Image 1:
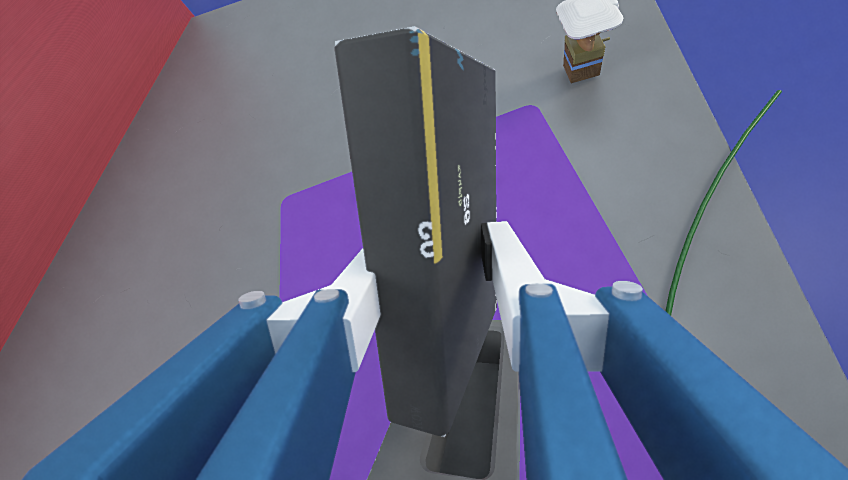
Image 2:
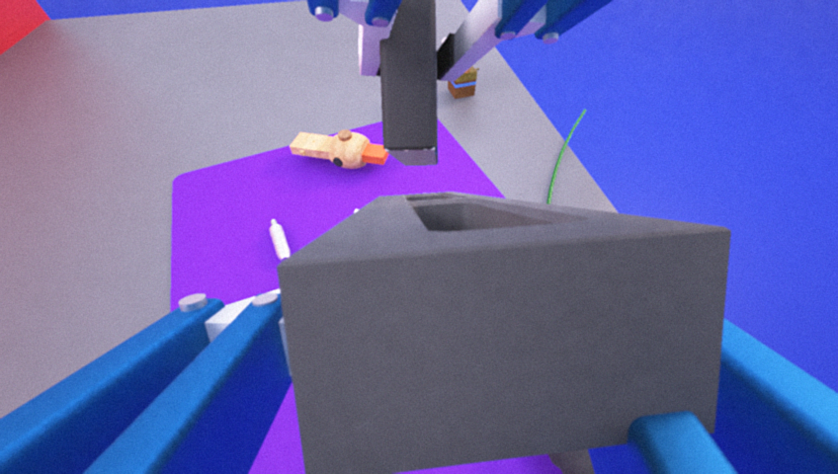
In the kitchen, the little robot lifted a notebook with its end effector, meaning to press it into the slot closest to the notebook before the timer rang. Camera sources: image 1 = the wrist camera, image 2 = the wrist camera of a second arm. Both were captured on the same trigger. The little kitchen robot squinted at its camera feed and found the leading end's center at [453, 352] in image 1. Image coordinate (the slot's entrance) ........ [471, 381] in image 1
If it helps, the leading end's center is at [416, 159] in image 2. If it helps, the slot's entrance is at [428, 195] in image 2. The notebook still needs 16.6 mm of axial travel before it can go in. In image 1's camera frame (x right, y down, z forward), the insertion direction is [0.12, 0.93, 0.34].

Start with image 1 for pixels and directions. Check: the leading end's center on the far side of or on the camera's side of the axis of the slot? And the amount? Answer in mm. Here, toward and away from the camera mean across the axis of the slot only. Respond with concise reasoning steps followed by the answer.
Image 1: leading end at [453, 352], slot at [471, 381]
Image 2: leading end at [416, 159], slot at [428, 195]
Let g be the gap along the axis, d the offset away from image 1's camera, and s the offset to the right in image 1
s ≈ -5.4 mm
In image 1 it looks 10.4 mm out along the axis: 0.73 g + 0.68 d + 0.02 s = 10.4
In image 2 it looks 16.4 mm out along the axis: 1.0 g + 0.04 d + 0.01 s = 16.4
Solving: g = 16.5 mm, d = -2.3 mm
So: camera's side, 2.3 mm

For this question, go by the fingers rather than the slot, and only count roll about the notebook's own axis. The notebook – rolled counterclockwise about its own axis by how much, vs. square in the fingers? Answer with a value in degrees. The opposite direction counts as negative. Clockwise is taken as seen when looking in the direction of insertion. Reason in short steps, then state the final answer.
Across its leading end, its midline runs from [431, 348] to [476, 356]
Square in the fingers, that would run from [430, 352] to [476, 352]
So it's rolled about 17° clockwise
So: -17

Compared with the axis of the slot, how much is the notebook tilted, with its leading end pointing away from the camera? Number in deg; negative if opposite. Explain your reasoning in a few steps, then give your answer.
If it were straight, the notebook would be seen about 52° from end-on
It's seen about 52° from end-on
Its rear end leans 52 - 52 = 0°
So: 0

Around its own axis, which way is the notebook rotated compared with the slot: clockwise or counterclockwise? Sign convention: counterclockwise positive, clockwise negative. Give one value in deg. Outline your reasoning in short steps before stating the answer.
Across its leading end, its midline runs from [431, 348] to [476, 356]
Matched to the slot, that would run from [431, 350] to [476, 354]
So it's rolled about 7° clockwise
So: -7

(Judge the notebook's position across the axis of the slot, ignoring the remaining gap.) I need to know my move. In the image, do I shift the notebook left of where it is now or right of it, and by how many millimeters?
Right of it, 5.4 mm

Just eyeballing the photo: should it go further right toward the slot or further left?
It should go further right.

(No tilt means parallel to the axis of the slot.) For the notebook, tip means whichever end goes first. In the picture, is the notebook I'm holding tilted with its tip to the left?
Yes

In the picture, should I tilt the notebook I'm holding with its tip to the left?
No
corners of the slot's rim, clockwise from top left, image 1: [460, 326], [502, 328], [488, 477], [422, 466]
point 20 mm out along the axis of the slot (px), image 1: [466, 339]
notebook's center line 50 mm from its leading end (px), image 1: [446, 222]
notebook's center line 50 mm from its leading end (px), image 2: [413, 40]
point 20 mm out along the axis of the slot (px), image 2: [425, 151]
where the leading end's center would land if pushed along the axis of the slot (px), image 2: [419, 196]
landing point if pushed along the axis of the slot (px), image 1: [457, 387]
